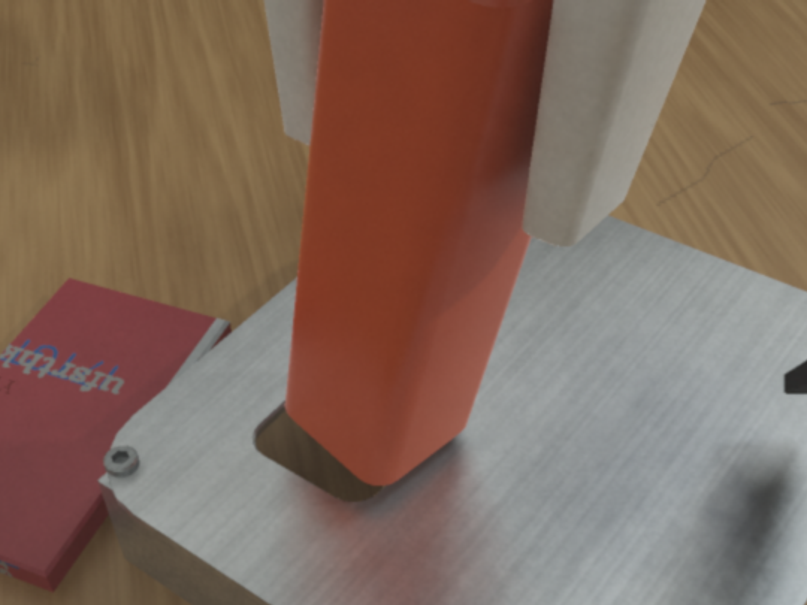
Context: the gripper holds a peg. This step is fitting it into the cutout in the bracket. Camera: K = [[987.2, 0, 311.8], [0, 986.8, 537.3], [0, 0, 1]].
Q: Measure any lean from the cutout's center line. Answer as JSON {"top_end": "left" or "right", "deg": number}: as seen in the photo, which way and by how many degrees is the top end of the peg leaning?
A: {"top_end": "right", "deg": 8}

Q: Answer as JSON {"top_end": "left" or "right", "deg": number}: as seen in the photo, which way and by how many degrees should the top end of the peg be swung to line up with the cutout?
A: {"top_end": "left", "deg": 8}

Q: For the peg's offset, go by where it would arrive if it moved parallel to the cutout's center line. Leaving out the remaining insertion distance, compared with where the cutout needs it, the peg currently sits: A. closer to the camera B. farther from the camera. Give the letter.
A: A

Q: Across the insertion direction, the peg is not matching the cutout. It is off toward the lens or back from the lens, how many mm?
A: Toward the lens, 0.7 mm.

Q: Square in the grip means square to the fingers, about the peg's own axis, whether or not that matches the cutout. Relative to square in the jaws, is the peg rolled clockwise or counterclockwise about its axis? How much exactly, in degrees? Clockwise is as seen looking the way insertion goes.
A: 8° clockwise

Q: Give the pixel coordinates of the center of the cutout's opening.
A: (345, 429)

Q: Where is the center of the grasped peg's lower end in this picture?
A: (376, 412)

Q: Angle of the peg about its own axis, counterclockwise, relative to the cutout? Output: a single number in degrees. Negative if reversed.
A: -8

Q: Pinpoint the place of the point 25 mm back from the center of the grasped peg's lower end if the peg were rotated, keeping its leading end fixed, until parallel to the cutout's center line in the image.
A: (377, 268)

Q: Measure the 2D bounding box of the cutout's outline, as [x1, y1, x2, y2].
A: [243, 359, 446, 509]

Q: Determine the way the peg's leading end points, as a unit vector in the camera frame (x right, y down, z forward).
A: [-0.09, 0.53, 0.84]

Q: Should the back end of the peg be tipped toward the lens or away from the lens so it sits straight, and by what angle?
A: Away from the lens, 4°

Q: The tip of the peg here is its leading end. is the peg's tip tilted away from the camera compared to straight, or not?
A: yes

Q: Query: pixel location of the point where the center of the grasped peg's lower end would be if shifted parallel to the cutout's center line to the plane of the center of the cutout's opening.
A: (376, 432)

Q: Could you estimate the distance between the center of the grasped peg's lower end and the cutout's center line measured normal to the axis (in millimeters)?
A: 4.5
